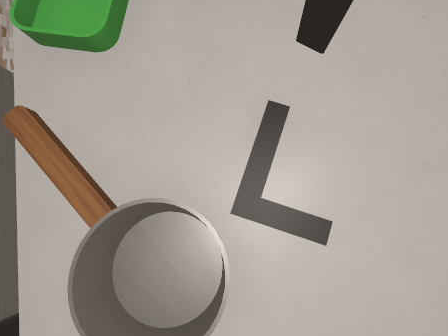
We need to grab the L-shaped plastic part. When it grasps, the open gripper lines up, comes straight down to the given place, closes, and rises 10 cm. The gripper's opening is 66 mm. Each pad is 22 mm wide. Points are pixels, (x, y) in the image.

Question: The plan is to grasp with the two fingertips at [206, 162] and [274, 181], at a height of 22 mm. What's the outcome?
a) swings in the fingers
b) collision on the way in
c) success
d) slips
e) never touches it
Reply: e
